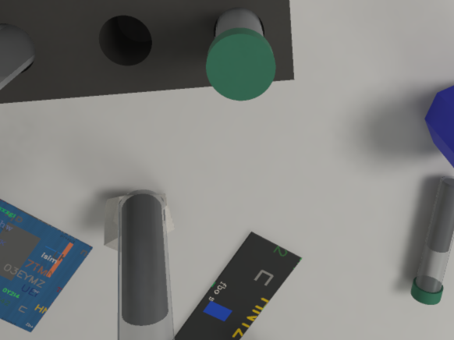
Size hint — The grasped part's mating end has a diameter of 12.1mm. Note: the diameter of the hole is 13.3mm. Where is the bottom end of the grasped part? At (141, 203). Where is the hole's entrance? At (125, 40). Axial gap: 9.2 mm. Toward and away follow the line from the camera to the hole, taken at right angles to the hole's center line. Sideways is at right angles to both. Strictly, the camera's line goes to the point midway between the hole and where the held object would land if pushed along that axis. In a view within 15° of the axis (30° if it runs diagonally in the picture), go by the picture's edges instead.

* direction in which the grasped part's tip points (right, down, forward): [-0.23, -0.65, 0.72]
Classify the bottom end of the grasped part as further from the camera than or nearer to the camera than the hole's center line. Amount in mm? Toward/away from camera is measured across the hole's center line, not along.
further, 38 mm
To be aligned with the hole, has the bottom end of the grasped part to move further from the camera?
no
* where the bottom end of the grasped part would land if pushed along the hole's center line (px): (146, 188)
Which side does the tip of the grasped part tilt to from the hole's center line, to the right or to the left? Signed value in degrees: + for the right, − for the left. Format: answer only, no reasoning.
-15
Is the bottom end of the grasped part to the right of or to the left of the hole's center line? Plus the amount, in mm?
right, 20 mm
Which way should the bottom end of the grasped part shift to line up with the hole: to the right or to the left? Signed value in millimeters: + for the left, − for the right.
20
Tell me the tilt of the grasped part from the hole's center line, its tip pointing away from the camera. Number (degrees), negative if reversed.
-15
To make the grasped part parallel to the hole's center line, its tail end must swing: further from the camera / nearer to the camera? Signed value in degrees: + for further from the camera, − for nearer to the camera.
-15
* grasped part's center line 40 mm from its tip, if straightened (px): (115, 295)
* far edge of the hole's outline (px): (116, 63)
